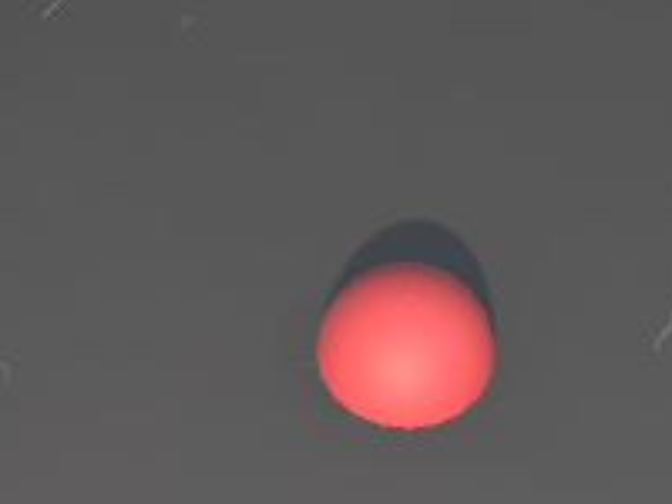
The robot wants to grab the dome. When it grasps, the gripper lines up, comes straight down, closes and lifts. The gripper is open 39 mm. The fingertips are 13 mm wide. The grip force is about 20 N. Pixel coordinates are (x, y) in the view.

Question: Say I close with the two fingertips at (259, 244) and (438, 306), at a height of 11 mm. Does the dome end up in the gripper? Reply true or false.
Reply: false
